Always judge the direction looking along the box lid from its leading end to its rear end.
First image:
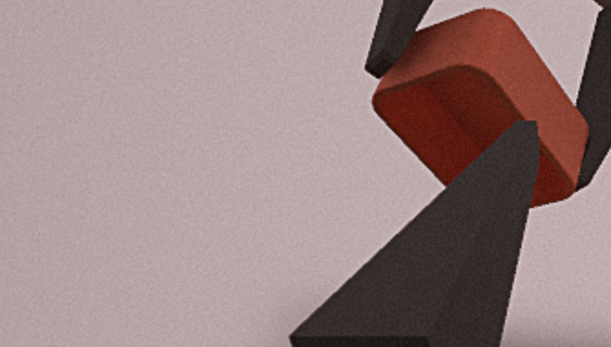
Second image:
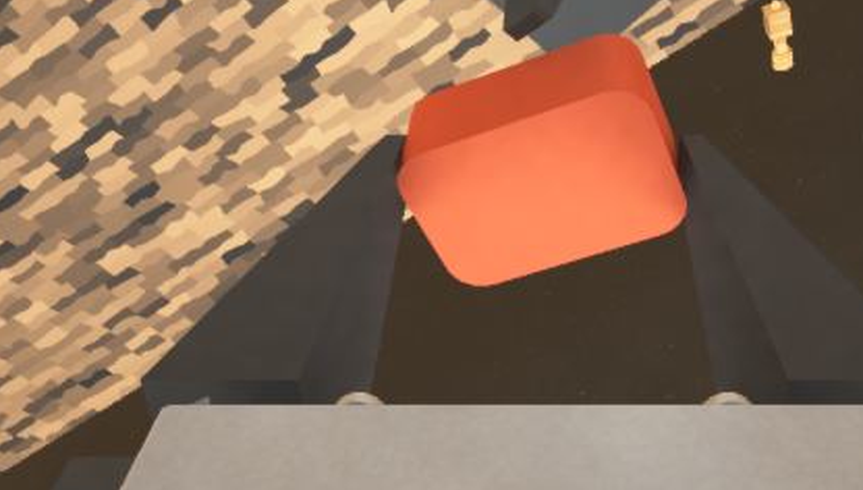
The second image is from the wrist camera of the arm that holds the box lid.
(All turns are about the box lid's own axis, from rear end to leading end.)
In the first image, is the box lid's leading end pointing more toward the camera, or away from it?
toward
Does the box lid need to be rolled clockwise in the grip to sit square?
no
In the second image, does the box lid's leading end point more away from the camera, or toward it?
away
